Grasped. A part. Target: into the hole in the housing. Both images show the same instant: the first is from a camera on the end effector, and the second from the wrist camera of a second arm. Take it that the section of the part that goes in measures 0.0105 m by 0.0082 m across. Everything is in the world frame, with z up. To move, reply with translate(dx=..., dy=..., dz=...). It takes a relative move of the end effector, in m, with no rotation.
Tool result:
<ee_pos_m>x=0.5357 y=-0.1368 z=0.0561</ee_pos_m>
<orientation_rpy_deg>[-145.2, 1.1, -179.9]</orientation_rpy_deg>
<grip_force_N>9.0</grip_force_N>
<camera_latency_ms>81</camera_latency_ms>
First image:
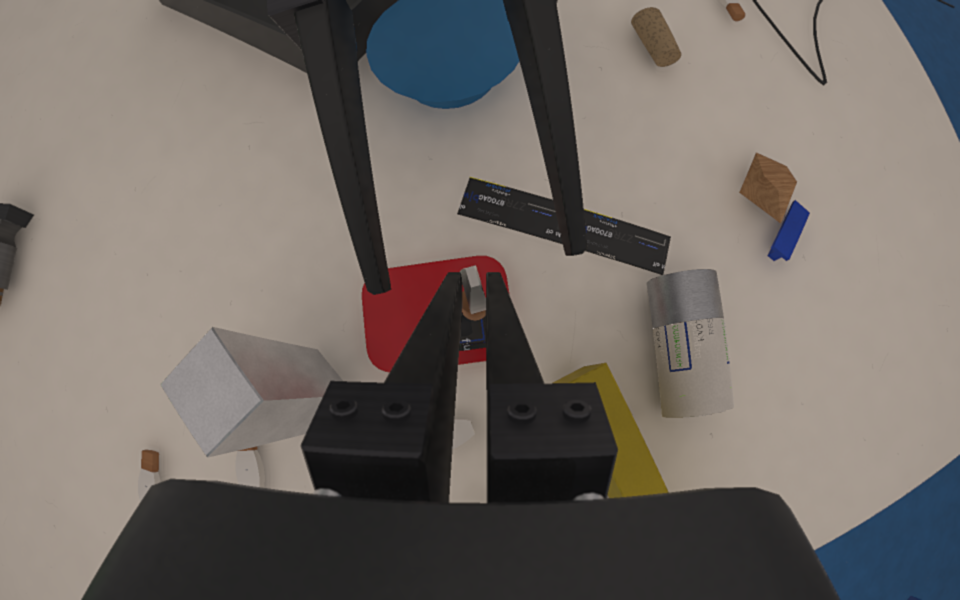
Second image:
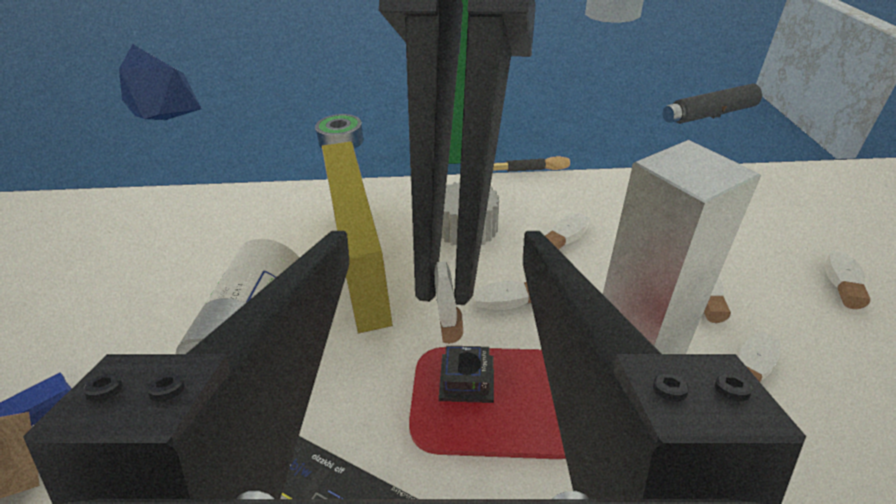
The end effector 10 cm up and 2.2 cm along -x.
translate(dx=-0.0220, dy=0.0000, dz=0.1000)
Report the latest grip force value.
9.0 N
